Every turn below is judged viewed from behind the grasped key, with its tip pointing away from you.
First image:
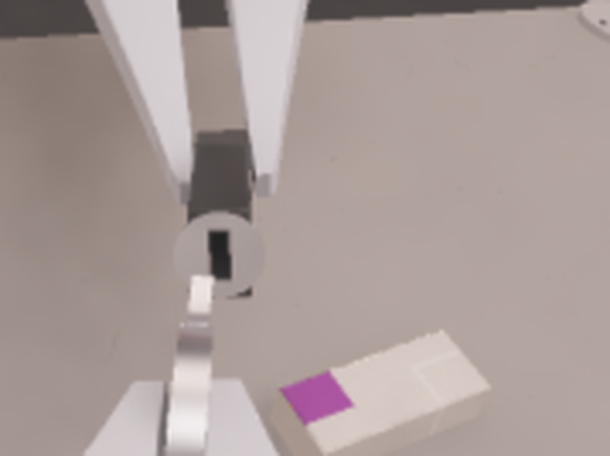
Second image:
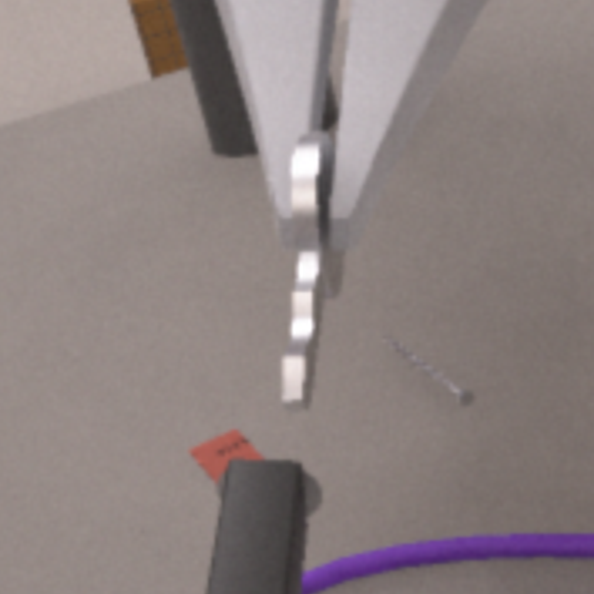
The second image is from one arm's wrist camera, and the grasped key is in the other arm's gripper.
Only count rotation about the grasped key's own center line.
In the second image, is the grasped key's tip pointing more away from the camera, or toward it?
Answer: toward

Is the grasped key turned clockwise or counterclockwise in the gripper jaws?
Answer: clockwise
